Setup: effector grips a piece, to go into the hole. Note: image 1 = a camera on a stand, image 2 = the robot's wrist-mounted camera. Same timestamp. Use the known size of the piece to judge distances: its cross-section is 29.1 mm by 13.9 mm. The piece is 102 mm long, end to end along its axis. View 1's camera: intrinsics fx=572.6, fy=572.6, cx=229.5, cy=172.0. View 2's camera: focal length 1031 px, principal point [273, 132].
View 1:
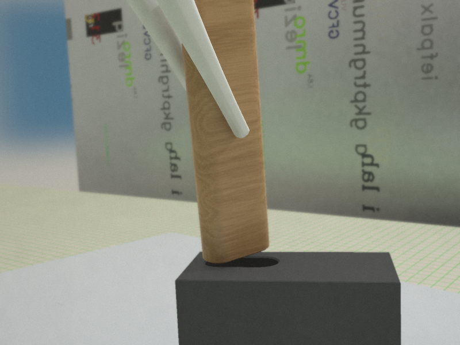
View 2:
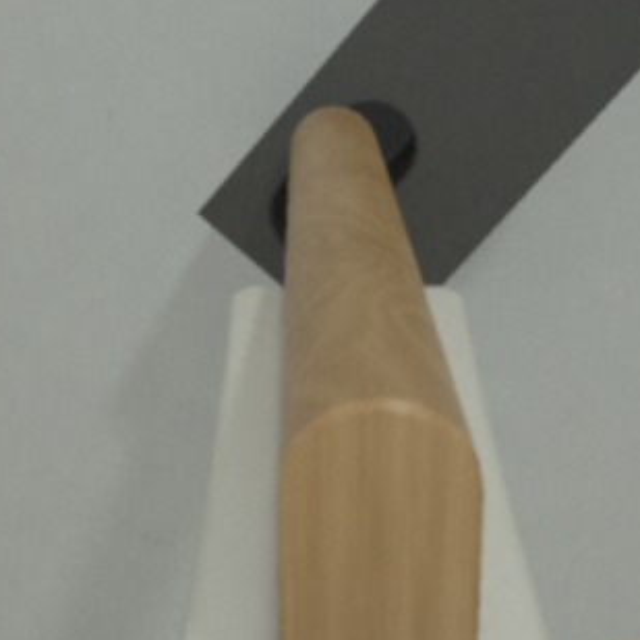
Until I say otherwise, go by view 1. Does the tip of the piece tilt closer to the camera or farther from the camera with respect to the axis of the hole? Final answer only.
Farther
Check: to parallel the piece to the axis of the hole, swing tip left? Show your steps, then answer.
Tip at [236, 251]
50 mm back along its center line: [226, 130]
If it were straight, that would be at [231, 127]
The difference has a component of 4.3 px left
At about 2.59 px/mm, that's 4.3 / 2.59 = 1.7 mm
Its rear end leans asin(1.7 / 50) = 2° that way, so its tip points right
=> Yes
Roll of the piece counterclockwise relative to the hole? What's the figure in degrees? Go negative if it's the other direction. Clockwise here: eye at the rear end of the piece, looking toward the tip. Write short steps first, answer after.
Across its tip, its midline runs from [206, 261] to [265, 242]
Matched to the hole, that would run from [203, 251] to [270, 251]
So it's rolled about 40° counterclockwise
=> 40
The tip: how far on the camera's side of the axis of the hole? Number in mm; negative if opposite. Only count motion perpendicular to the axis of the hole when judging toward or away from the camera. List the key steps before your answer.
Tip at [236, 251], hole at [241, 261]
Gap along the axis ≈ 4.0 mm
Pushed straight in, it lands at [237, 261]
Its miss has a component of 0.2 px farther from the camera
Scale that way ≈ 0.69 px/mm
Offset = 0.2 / 0.69 = 0.3 mm
=> -0.3
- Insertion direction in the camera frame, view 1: [0.05, 0.99, 0.12]
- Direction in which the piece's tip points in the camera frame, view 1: [0.08, 0.96, 0.26]
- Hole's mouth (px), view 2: [342, 180]
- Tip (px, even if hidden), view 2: [333, 192]
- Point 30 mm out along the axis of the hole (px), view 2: [327, 215]
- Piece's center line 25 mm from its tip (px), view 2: [338, 240]
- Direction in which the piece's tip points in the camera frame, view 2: [0.03, -0.21, 0.98]
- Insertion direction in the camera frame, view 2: [0.13, -0.11, 0.98]
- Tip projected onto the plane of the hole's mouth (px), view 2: [335, 188]
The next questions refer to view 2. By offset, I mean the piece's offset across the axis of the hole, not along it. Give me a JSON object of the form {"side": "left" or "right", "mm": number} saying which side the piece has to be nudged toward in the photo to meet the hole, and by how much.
{"side": "right", "mm": 1.2}
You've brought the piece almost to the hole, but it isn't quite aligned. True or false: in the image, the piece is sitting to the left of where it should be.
True
